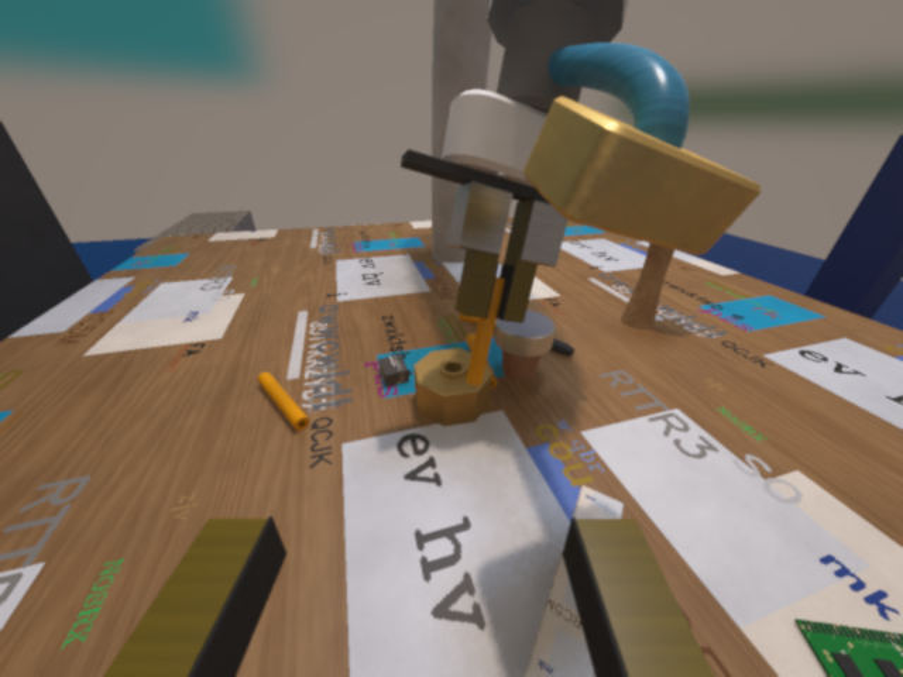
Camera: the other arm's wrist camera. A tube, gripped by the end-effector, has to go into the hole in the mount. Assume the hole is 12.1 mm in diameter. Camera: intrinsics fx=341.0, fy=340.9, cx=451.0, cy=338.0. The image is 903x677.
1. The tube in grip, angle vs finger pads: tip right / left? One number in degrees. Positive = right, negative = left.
0
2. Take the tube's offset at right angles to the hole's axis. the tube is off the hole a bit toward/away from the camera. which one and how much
toward, 19.2 mm
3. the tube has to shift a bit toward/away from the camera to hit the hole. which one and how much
away, 19.2 mm
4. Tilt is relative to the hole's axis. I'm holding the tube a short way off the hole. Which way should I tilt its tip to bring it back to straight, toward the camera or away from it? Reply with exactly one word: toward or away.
away
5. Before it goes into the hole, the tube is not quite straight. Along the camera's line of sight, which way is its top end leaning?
Away from the camera
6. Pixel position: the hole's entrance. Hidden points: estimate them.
(453, 366)
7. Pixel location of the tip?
(473, 382)
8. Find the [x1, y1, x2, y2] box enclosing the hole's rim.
[444, 361, 462, 371]
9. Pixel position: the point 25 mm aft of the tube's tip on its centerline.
(481, 344)
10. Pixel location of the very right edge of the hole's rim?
(462, 366)
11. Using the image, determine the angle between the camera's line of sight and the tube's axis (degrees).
71 degrees
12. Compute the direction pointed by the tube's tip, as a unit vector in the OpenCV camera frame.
[-0.19, 0.96, 0.23]
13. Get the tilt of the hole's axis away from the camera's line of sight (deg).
54 degrees
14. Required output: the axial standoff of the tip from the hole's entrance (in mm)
1.9 mm
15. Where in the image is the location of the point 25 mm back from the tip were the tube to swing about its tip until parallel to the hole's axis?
(475, 349)
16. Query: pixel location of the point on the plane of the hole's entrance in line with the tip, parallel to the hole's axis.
(473, 385)
